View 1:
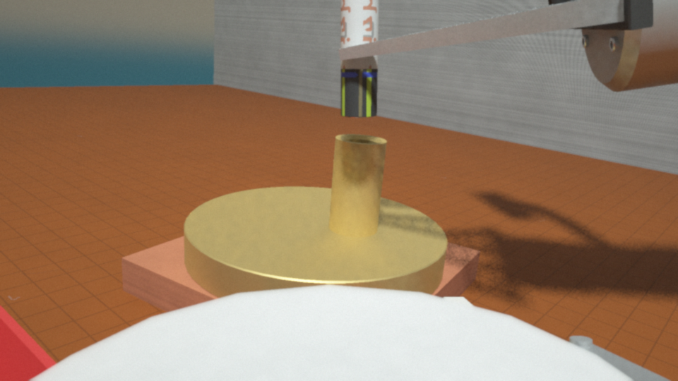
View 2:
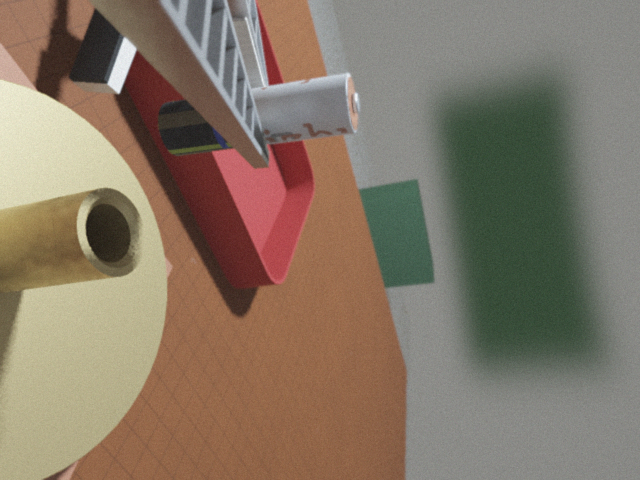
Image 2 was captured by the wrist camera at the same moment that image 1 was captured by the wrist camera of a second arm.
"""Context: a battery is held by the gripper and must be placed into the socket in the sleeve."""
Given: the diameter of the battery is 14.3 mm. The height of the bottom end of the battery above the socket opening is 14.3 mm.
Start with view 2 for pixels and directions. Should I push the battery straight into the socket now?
No. Tilt the battery's tail end 5 degrees toward the top of the picture and 3 degrees nearer to the camera, pivoting on its tip. Move the battery 2.29 cm toward the bottom of the picture and 1.63 cm nearer to the camera. Then push it straight in.
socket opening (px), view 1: [361, 139]
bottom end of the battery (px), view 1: [358, 116]
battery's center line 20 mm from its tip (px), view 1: [359, 64]
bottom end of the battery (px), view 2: [172, 129]
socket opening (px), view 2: [114, 232]
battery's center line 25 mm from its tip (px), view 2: [258, 117]
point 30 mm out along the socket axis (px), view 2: [215, 214]
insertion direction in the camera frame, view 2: [-0.95, 0.14, 0.30]
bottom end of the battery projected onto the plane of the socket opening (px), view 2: [129, 140]
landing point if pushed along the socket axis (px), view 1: [355, 151]
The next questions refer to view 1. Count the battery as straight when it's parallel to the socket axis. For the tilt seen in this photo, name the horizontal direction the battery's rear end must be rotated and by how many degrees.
Right, 5°
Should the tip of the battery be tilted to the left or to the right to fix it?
The tip should be tilted to the left.
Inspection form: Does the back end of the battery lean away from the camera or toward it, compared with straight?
The back end leans 3° away from the camera.
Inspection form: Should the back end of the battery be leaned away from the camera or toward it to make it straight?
The back end should be leaned 3° toward the camera.
